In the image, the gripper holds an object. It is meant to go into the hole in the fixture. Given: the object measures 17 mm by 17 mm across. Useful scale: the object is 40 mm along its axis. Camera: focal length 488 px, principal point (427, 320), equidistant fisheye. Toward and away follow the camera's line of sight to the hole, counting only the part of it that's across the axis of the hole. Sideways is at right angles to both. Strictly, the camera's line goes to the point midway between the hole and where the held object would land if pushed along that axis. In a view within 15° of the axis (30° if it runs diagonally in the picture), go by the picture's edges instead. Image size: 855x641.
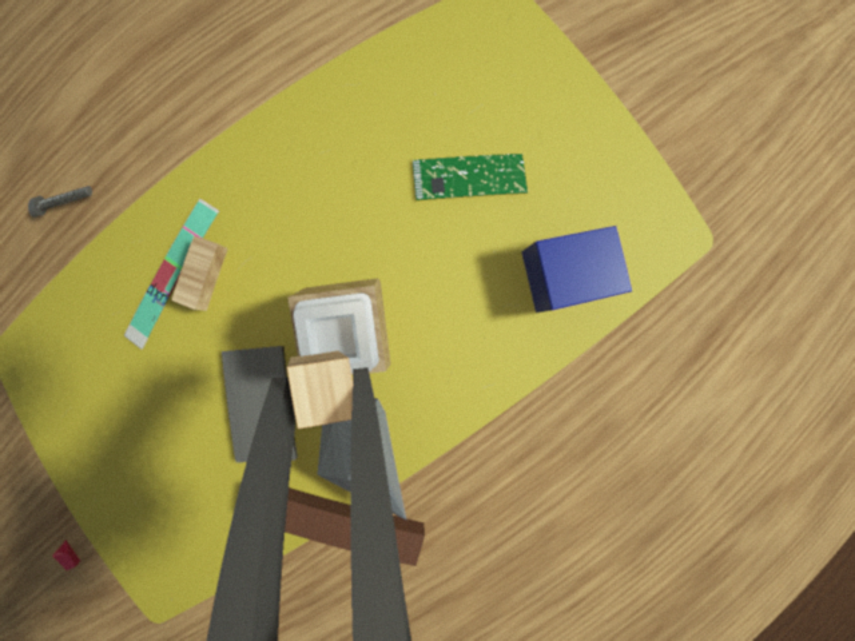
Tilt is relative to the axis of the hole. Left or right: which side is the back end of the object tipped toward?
Right

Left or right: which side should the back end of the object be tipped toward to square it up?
Left

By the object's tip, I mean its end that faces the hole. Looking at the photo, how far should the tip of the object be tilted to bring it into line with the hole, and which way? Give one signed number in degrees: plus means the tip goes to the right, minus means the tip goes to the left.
4°

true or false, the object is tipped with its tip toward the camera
false

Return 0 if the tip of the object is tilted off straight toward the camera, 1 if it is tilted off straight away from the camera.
1

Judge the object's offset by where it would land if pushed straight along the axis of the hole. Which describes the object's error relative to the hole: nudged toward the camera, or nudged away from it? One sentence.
It's nudged away from the camera.

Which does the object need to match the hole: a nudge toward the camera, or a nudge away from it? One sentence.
It needs a nudge toward the camera.

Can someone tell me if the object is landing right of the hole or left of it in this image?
It's landing right of it.
